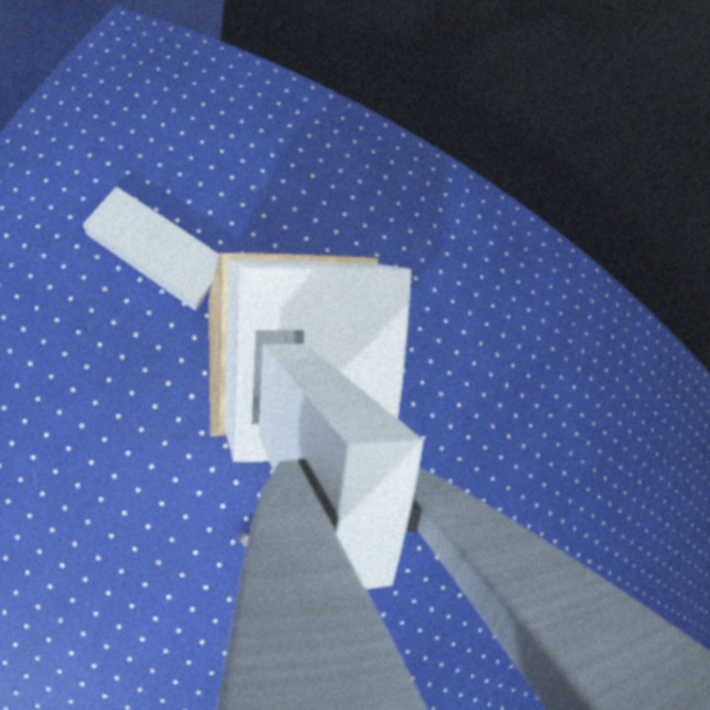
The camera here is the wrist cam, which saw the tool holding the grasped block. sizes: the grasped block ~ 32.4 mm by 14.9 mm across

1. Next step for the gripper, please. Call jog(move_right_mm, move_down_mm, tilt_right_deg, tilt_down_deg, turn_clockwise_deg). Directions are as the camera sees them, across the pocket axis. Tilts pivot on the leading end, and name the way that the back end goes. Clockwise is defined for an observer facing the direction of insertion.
jog(1.4, -0.5, 0, 0, 0)
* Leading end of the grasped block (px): (282, 390)
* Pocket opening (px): (277, 378)
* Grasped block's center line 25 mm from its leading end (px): (299, 415)
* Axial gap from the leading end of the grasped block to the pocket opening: 14.4 mm
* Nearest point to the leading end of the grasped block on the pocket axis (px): (286, 389)
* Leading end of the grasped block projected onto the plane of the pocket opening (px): (274, 379)
